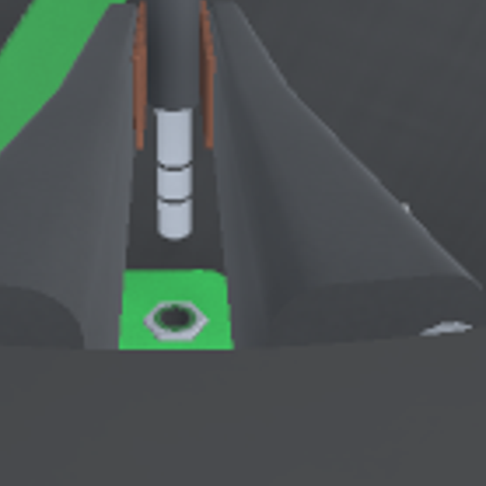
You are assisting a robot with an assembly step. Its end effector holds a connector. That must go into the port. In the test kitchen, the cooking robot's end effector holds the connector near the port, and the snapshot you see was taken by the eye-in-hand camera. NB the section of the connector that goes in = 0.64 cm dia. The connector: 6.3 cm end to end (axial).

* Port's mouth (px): (175, 317)
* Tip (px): (174, 233)
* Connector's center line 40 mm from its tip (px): (173, 49)
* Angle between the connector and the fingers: 88°
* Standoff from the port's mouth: 22.9 mm
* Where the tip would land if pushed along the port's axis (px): (175, 317)
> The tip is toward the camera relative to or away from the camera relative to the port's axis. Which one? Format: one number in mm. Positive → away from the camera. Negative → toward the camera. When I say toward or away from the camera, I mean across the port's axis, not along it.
0.0
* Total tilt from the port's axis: 0°
